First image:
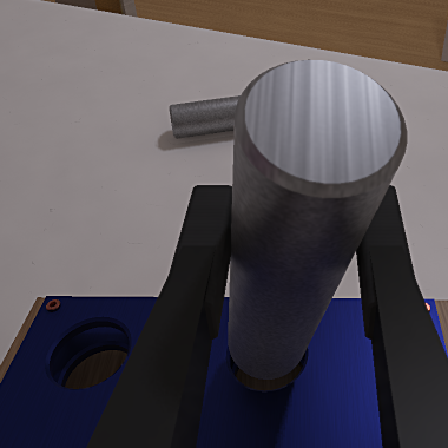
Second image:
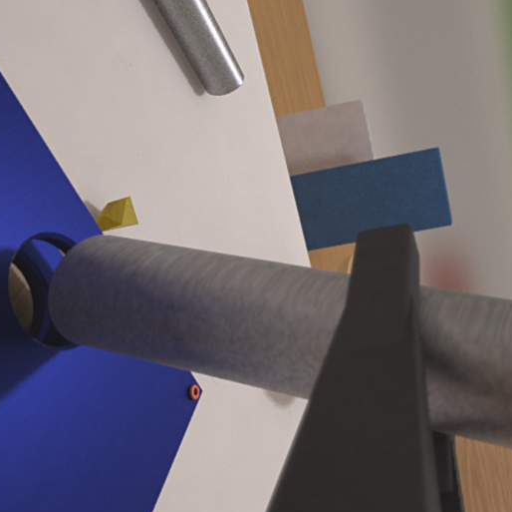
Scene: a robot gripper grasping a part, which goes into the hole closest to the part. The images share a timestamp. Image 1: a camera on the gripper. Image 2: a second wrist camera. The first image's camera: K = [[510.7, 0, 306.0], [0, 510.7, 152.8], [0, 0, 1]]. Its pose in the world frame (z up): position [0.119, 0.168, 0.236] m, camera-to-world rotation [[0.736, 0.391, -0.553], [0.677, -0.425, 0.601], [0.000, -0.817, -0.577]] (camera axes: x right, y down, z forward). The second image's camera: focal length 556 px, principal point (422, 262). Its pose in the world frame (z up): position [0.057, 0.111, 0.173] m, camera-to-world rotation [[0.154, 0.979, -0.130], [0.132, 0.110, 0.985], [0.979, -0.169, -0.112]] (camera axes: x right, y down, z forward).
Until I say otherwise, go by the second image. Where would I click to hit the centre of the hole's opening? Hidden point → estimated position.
(60, 290)
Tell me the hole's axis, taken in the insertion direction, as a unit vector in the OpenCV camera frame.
[-0.98, 0.17, 0.11]
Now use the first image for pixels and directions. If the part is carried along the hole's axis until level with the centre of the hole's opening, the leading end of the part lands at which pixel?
(268, 355)
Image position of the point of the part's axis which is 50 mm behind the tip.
(279, 289)
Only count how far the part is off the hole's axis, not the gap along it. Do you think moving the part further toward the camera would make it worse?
Yes
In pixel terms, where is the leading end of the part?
(267, 338)
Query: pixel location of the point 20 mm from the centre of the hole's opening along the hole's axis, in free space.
(264, 319)
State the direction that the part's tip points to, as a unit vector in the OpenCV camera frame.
[-0.13, 0.57, 0.81]
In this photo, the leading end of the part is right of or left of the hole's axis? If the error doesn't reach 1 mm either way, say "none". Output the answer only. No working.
none
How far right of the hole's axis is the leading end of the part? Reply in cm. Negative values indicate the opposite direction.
0.04
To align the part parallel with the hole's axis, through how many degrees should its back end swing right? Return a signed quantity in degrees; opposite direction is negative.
-5.1
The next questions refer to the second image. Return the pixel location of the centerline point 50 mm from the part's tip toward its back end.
(264, 322)
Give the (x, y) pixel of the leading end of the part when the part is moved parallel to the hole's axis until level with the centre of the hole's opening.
(58, 295)
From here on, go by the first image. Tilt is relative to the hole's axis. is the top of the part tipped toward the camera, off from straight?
yes
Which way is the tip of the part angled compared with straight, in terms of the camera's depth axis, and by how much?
Away from the camera, 20.3°
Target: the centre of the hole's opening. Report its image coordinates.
(267, 352)
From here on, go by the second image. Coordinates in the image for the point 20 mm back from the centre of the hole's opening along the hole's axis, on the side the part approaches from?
(130, 277)
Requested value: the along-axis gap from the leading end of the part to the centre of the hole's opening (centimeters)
1.07 cm
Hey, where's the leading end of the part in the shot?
(96, 289)
